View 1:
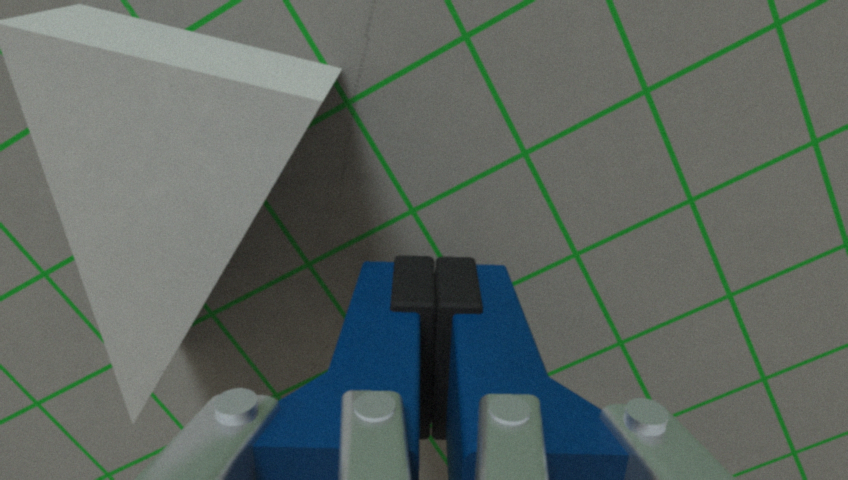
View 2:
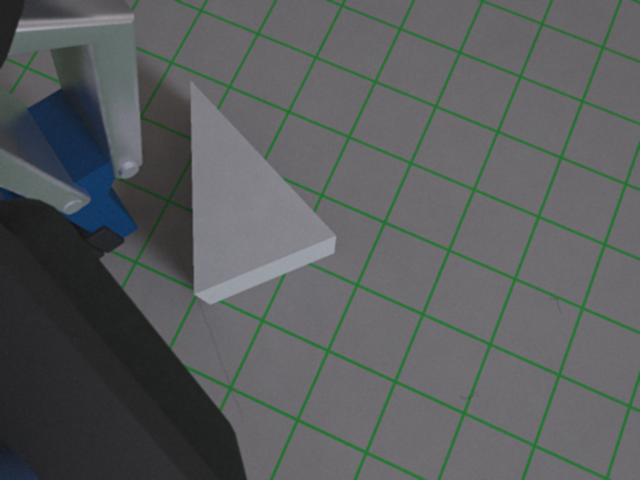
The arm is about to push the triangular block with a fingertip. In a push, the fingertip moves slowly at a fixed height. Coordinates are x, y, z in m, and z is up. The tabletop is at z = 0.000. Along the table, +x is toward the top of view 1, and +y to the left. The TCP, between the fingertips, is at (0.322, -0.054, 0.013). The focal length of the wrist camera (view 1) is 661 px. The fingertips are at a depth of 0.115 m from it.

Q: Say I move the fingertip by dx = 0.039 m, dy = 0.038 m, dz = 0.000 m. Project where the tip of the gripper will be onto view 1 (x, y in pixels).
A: (181, 98)

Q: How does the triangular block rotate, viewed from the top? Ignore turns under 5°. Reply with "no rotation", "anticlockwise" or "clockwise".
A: anticlockwise
